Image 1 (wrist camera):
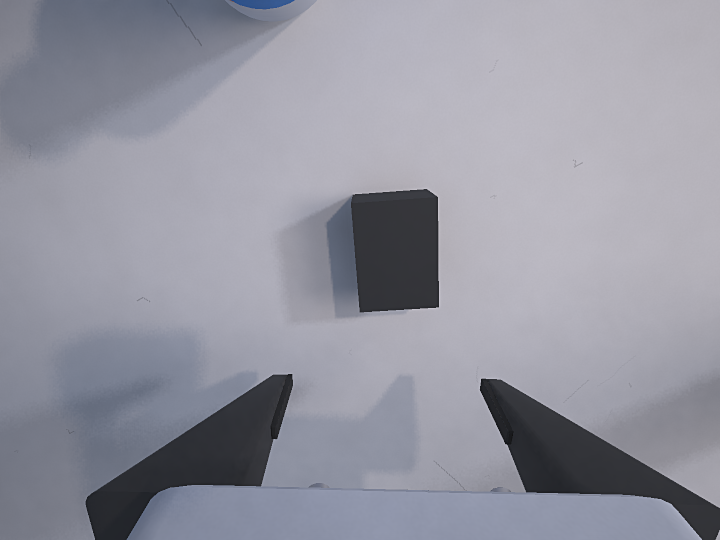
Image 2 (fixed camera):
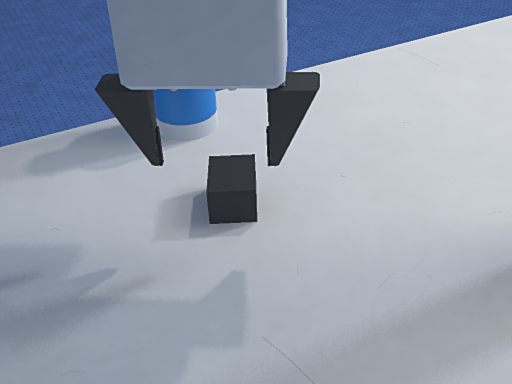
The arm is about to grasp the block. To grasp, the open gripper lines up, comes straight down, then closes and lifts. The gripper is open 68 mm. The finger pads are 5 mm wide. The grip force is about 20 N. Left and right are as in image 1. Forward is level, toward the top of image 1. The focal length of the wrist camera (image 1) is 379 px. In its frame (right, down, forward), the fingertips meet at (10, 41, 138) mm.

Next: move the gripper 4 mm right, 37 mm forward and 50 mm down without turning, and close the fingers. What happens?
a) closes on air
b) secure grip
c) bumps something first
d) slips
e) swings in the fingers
b

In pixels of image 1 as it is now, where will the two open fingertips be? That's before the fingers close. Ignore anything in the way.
(317, 246) and (466, 249)

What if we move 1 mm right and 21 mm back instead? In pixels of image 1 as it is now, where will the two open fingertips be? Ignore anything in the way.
(299, 427) and (478, 431)

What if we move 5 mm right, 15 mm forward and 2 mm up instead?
(303, 344) and (499, 348)

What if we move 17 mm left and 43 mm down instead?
(274, 325) and (418, 328)

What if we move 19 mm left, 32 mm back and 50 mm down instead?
(277, 375) and (409, 378)

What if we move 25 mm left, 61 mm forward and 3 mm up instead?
(197, 214) and (420, 219)

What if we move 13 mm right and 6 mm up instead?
(327, 389) and (523, 393)

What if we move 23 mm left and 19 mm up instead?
(210, 413) and (424, 418)
